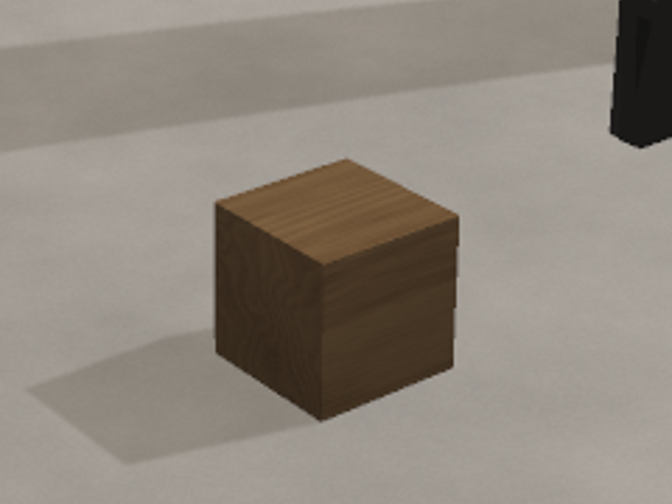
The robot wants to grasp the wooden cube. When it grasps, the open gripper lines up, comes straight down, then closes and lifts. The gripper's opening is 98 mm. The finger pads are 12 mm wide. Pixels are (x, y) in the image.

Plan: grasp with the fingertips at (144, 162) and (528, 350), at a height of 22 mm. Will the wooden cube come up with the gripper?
Yes.
